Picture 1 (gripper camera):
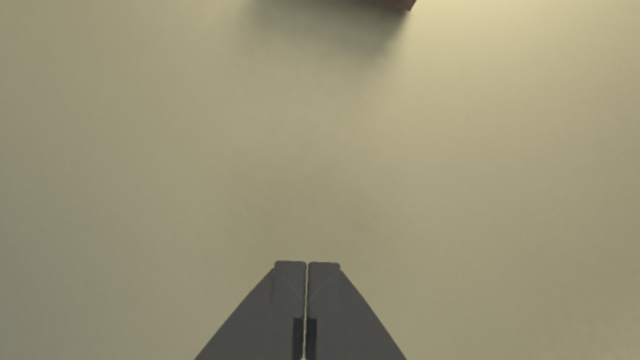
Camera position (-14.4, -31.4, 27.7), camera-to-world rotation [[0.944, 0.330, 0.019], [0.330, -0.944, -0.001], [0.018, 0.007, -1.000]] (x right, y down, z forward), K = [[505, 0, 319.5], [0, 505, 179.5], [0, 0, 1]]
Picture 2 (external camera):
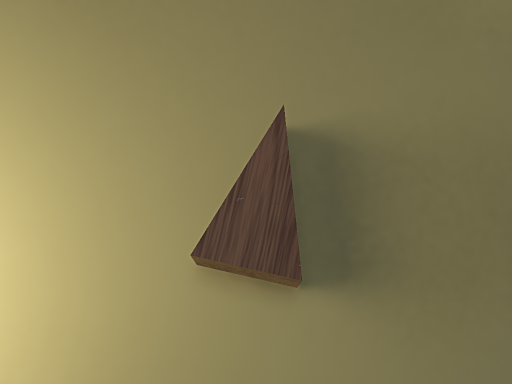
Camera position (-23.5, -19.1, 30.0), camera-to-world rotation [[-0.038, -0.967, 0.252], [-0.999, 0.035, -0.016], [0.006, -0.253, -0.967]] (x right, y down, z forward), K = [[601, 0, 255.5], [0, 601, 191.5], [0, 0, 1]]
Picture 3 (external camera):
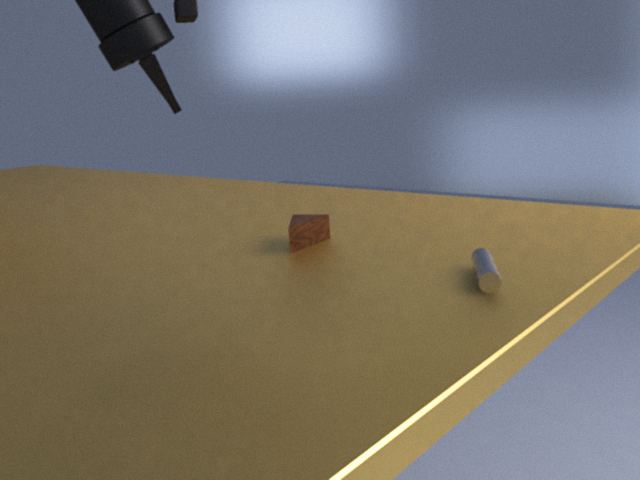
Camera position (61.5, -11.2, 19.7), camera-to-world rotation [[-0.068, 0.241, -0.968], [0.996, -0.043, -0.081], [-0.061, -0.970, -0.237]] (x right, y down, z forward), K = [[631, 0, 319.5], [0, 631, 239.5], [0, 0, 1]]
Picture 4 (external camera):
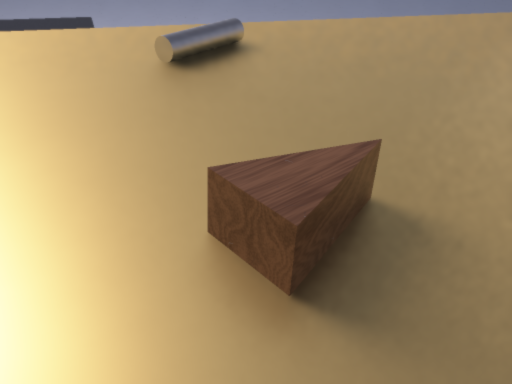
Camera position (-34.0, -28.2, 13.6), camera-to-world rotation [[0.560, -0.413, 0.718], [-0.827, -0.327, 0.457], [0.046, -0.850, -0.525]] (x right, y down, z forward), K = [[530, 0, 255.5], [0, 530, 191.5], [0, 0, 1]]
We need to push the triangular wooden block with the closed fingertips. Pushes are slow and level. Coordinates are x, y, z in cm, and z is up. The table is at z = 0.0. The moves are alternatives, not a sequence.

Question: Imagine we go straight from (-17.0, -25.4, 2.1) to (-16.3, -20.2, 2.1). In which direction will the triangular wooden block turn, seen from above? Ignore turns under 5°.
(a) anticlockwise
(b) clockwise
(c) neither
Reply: a

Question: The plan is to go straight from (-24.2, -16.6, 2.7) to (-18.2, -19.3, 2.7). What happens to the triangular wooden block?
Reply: It slides along with almost no turn.

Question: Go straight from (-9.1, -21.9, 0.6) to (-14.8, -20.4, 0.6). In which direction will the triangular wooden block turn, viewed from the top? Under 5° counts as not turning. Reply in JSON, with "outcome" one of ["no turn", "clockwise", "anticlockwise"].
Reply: {"outcome": "no turn"}

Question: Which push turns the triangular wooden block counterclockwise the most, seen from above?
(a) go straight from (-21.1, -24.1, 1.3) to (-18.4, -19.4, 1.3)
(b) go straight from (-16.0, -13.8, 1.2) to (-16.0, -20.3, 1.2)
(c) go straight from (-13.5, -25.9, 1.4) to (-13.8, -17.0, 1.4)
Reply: (c)
